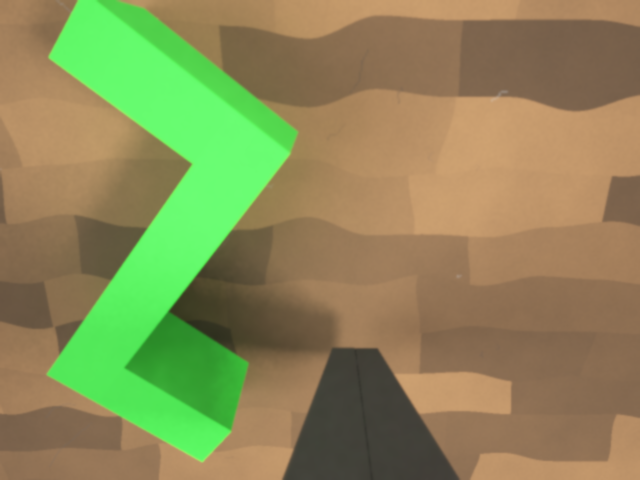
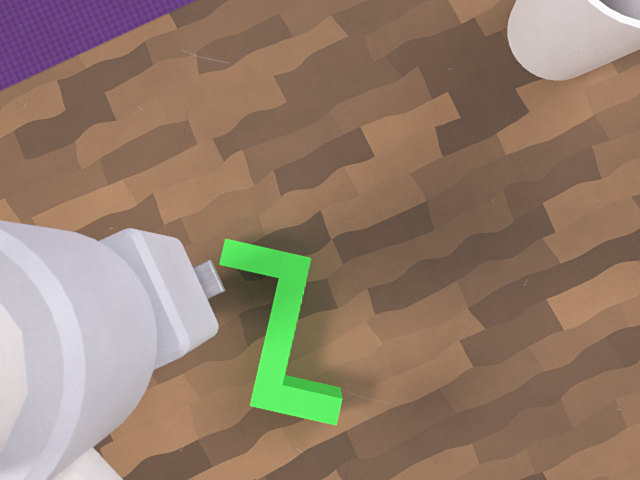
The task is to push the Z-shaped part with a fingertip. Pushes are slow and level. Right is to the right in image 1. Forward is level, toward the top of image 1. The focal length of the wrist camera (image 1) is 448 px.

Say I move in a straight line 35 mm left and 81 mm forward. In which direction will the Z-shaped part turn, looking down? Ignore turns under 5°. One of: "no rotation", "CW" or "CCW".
CCW
